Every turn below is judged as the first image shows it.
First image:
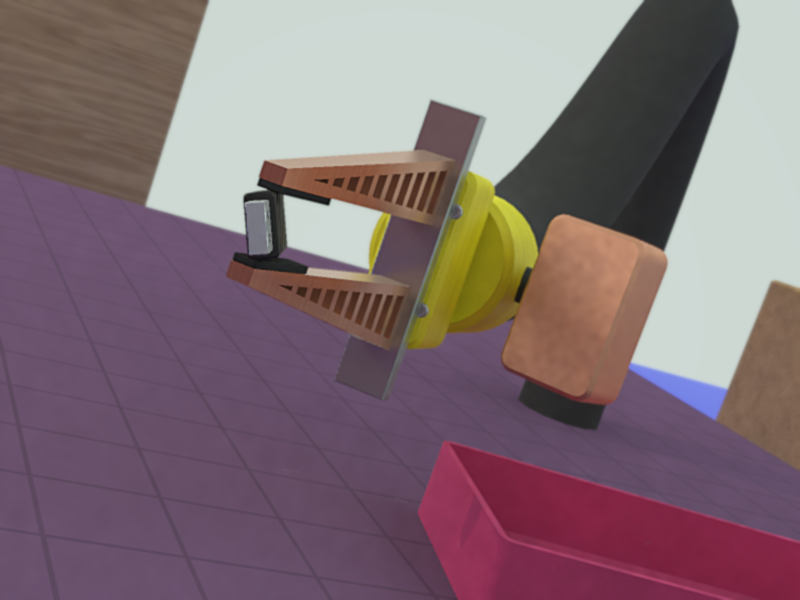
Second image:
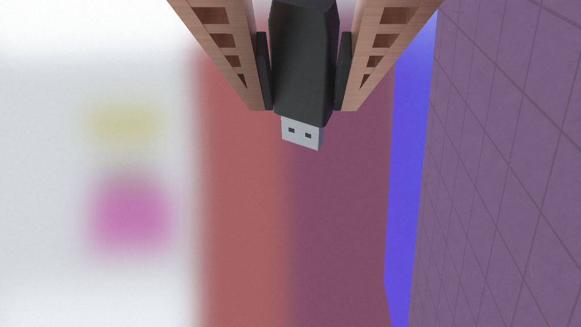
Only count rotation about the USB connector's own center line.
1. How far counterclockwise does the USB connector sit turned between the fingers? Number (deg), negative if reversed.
23
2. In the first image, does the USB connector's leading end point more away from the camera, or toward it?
toward
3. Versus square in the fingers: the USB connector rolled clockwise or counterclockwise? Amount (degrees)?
23 degrees counterclockwise
